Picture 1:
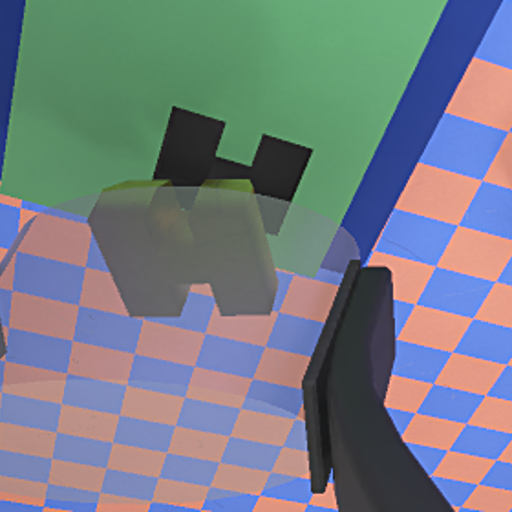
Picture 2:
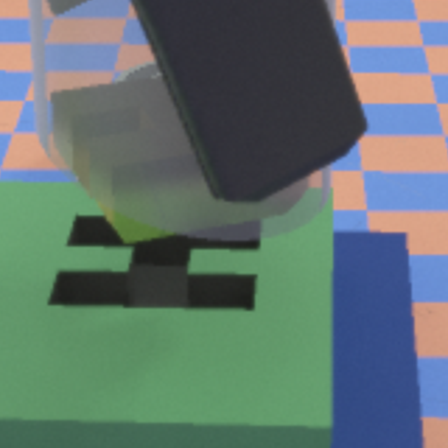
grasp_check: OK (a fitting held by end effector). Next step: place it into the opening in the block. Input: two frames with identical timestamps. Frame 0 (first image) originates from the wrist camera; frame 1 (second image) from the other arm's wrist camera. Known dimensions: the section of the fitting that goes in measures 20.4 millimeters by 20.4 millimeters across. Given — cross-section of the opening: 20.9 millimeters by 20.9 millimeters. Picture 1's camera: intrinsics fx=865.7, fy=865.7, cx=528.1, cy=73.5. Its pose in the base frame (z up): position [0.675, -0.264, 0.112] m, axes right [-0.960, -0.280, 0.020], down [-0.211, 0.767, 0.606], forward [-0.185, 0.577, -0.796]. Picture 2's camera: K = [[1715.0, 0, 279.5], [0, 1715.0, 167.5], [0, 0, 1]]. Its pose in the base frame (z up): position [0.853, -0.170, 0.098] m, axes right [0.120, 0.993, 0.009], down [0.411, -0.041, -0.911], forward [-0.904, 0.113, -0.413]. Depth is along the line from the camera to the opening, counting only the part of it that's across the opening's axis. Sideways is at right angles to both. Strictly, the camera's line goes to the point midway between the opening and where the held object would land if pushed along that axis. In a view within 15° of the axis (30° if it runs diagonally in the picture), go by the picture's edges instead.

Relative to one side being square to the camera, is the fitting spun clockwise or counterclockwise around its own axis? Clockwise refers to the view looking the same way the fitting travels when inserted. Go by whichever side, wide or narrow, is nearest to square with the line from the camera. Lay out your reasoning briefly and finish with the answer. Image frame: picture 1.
Across its leading end, its midline runs from (143, 222) to (260, 220)
Square to the camera, that would run from (142, 204) to (259, 238)
So it's rolled about 26° counterclockwise
Final answer: Counterclockwise

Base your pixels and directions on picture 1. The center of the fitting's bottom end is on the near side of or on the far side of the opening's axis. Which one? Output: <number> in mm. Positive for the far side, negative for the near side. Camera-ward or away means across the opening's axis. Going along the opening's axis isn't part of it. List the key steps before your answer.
Picture 1: leading end at (202, 221), opening at (228, 174)
Picture 2: leading end at (177, 194), opening at (160, 260)
Let g be the gap along the axis, d the offset away from picture 1's camera, and s the offset to the right in picture 1
s ≈ -1.2 mm
In picture 1 it looks 7.5 mm out along the axis: 0.73 g + 0.69 d = 7.5
In picture 2 it looks 2.0 mm across the axis (right is positive): 0.99 d + 0.12 s = 2.0
Solving: g = 8.2 mm, d = 2.2 mm
Final answer: 2.2

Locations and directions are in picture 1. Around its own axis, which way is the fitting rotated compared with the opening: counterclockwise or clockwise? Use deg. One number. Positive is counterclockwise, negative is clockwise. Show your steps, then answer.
Across its leading end, its midline runs from (143, 222) to (260, 220)
Matched to the opening, that would run from (142, 205) to (259, 237)
So it's rolled about 25° counterclockwise
Final answer: 25

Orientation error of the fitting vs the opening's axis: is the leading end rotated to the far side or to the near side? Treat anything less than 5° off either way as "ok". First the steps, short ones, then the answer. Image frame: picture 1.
If it were straight, the fitting would be seen about 50° from end-on
It's seen about 50° from end-on
Its tail end leans 50 - 50 = 0°
Final answer: ok

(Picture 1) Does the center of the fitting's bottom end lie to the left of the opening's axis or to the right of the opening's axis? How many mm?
1.2 mm left

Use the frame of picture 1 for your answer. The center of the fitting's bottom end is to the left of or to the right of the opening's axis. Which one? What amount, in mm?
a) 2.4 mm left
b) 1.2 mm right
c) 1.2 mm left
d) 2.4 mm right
c
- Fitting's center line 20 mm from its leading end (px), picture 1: (158, 336)
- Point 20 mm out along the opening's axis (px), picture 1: (190, 277)
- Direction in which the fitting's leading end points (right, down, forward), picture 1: [-0.02, -0.61, 0.80]
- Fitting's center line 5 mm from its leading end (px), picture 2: (177, 150)
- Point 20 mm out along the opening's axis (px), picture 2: (156, 84)
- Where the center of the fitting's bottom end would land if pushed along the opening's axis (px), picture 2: (179, 265)
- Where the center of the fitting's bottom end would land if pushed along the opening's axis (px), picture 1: (217, 181)

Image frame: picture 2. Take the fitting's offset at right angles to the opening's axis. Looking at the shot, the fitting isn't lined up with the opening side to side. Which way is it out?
Right

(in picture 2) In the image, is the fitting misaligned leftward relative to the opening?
No
